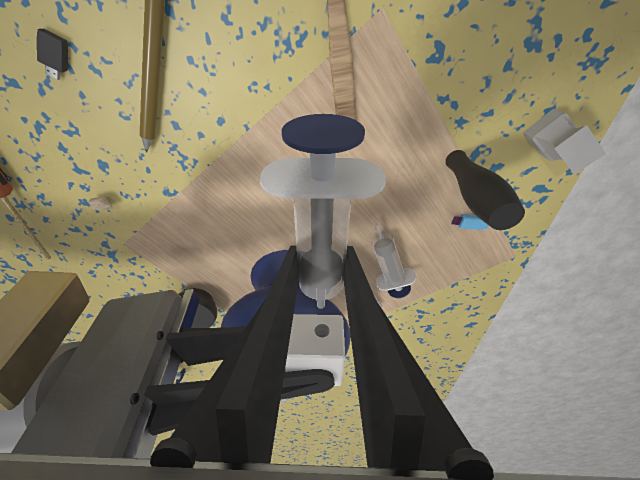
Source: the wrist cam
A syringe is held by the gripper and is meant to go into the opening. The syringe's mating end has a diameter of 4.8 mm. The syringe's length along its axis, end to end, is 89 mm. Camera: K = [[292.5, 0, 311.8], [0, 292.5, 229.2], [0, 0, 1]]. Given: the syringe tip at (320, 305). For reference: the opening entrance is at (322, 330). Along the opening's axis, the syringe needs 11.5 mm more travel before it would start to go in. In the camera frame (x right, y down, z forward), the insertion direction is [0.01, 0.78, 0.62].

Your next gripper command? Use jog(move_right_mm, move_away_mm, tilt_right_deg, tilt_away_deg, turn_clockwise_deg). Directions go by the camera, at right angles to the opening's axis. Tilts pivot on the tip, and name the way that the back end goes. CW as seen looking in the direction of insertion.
jog(0.8, -6.5, 0, 4, 0)
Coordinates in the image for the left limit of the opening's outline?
(314, 330)
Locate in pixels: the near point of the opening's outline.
(322, 337)
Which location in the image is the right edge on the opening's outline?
(329, 330)
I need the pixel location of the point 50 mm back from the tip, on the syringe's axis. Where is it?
(321, 229)
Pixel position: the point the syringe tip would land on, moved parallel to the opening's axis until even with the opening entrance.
(320, 319)
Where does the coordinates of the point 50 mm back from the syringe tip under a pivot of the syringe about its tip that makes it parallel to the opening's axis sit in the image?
(321, 224)
